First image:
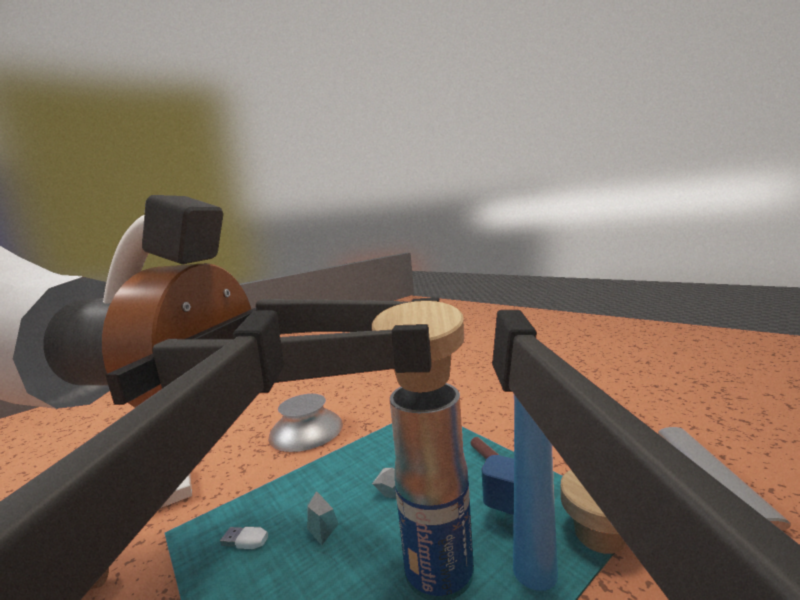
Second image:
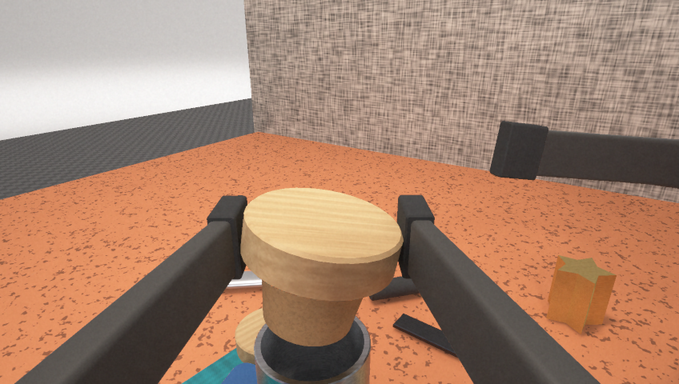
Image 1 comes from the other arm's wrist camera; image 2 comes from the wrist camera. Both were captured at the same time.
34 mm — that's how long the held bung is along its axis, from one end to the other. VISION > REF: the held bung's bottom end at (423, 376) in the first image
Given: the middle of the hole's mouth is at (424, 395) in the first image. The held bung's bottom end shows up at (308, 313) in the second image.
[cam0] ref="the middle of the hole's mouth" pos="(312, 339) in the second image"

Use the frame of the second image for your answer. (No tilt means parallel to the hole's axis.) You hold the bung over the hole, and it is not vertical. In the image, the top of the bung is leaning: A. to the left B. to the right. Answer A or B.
B
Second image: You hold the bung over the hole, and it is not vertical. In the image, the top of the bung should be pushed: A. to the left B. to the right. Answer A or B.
A
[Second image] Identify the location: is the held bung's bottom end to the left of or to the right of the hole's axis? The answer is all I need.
Left
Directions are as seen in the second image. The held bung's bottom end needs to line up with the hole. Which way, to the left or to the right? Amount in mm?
1.2 mm right
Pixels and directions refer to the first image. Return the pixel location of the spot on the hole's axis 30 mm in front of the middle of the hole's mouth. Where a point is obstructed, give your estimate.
(419, 342)
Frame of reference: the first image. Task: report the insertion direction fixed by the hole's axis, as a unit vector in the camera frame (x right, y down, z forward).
[0.09, 0.97, 0.23]
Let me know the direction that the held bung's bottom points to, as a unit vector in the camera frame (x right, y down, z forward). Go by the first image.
[0.11, 0.91, 0.40]
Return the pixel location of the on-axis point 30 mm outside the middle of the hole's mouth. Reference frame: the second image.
(310, 260)
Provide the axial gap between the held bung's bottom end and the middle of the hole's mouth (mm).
10.3
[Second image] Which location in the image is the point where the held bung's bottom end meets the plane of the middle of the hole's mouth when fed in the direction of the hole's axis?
(309, 339)
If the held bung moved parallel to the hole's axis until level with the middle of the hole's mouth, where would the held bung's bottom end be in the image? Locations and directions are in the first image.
(424, 393)
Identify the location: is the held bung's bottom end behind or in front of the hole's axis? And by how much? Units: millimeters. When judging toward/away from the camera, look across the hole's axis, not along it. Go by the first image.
1.2 mm behind
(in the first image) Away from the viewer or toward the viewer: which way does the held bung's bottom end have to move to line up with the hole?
Toward
